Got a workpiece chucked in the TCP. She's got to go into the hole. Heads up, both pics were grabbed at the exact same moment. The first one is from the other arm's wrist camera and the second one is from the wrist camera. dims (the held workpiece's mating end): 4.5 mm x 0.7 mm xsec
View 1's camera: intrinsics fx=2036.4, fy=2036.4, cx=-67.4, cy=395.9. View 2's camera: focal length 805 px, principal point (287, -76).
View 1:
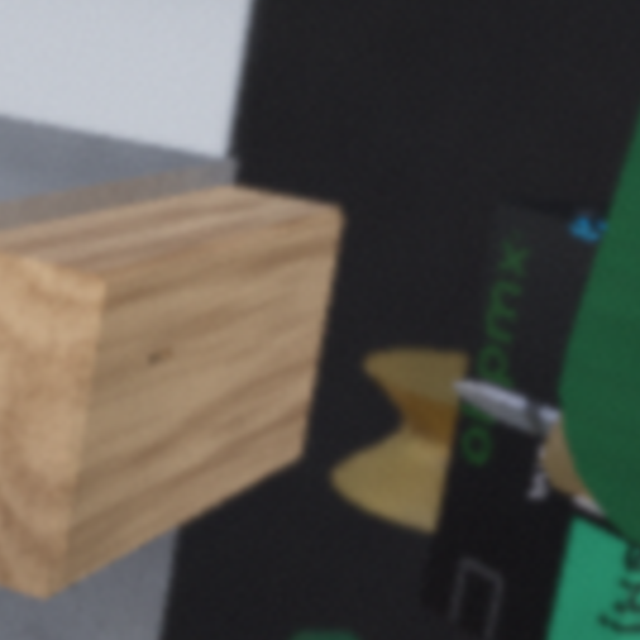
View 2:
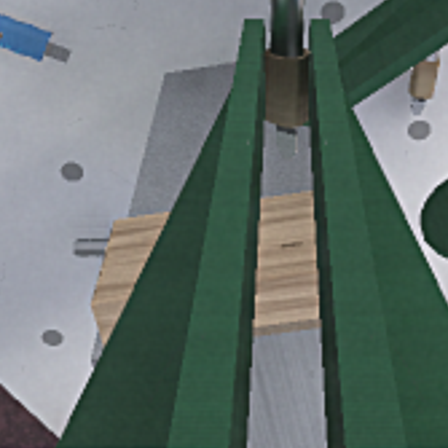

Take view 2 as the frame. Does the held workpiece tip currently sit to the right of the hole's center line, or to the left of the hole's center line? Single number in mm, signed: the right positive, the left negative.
2.7
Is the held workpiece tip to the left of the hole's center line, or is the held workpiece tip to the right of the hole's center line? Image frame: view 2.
Right
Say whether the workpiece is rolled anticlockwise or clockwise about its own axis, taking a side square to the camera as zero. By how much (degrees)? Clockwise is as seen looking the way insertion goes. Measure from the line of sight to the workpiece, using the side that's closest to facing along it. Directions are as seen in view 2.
Unclear from this view: somewhere between 38 degrees clockwise and 4 degrees anticlockwise. A closer look or another angle would help.
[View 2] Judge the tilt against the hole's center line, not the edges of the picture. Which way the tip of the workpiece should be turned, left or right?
It should be turned to the right.
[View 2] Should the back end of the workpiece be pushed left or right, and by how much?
Left, 10°
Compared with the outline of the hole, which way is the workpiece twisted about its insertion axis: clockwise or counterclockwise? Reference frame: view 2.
It's twisted clockwise.
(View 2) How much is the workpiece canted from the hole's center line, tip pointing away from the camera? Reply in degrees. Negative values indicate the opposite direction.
-5
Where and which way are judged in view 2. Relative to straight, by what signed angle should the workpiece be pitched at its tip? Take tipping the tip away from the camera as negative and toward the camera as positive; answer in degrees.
-5°
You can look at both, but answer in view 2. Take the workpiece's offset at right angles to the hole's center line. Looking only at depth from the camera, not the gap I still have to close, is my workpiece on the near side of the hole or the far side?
It's on the near side.
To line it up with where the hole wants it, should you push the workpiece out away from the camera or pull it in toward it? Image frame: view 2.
Push out
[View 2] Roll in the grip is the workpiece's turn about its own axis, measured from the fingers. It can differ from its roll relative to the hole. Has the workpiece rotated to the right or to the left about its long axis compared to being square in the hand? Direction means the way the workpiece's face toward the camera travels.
Left
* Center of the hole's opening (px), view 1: (160, 355)
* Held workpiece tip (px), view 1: (456, 387)
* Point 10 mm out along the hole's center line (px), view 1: (281, 384)
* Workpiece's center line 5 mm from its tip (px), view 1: (521, 413)
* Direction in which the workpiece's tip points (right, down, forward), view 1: [-0.75, -0.36, 0.56]
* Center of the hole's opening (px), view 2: (291, 245)
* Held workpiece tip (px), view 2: (286, 159)
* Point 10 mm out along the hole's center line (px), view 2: (282, 206)
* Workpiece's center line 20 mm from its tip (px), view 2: (286, 63)
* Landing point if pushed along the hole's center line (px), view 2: (306, 255)
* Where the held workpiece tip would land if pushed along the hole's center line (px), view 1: (151, 316)
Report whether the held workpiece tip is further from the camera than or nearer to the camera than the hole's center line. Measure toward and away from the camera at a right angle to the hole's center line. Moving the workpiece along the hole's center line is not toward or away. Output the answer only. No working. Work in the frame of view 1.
Nearer
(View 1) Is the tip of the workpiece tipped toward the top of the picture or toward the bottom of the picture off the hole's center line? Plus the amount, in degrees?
8 degrees up
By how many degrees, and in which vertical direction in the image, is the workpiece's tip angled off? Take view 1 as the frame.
8° up
